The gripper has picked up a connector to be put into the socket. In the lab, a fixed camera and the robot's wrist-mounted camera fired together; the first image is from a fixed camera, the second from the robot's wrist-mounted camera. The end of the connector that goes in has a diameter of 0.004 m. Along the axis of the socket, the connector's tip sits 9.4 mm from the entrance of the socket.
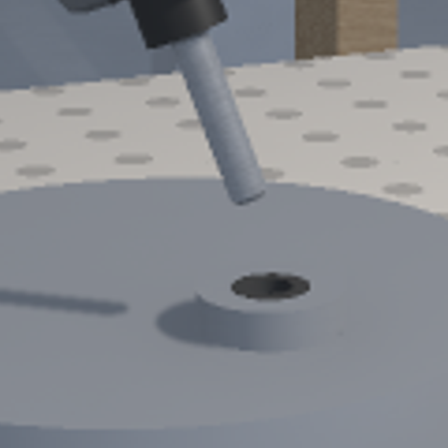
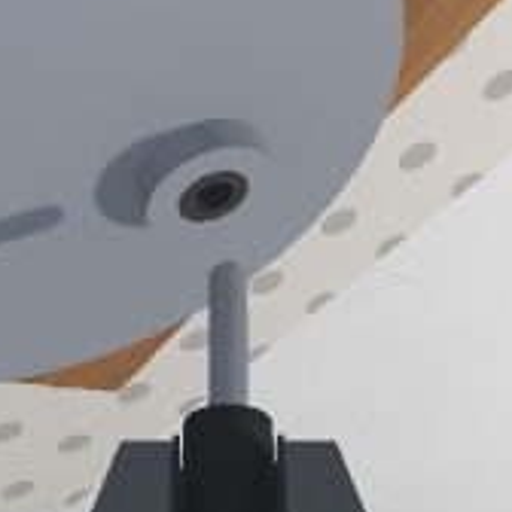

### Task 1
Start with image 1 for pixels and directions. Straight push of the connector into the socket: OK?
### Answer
No. Tilt the connector's back end 19.8° right and 6.4° closer to the camera, pivoting on its leading end. Move the connector 1.9 mm right. Then push it straight in.
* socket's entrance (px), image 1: (270, 286)
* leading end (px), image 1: (251, 199)
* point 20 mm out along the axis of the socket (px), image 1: (268, 97)
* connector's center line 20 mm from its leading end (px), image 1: (180, 14)
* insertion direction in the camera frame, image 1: [0.01, 0.94, 0.35]
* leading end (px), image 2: (228, 269)
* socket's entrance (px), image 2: (213, 196)
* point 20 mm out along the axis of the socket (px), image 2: (282, 342)
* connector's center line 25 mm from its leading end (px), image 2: (228, 492)
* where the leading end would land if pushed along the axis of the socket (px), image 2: (198, 204)
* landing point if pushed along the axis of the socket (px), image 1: (252, 286)
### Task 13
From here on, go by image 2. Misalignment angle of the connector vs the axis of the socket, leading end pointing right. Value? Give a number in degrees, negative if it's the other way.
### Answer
20.4
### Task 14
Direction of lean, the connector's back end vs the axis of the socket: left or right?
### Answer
left
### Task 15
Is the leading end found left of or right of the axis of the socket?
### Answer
left
